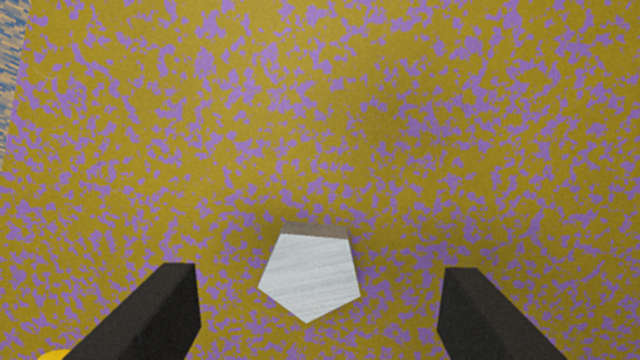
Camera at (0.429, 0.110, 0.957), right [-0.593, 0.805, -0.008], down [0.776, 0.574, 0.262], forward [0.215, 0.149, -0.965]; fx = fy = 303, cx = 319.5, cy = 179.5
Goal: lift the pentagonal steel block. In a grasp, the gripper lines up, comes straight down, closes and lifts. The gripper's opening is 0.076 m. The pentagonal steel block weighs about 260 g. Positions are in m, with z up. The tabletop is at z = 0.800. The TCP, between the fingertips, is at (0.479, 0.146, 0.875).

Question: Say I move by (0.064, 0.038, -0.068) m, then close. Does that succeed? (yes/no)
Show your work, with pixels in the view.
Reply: Open fingertips: (244, 331) and (371, 333)
Their height above the table: 0.007 m
Way in: clear.
Between the pads: nothing. They close 0.003 m to the side of it.
Answer: no
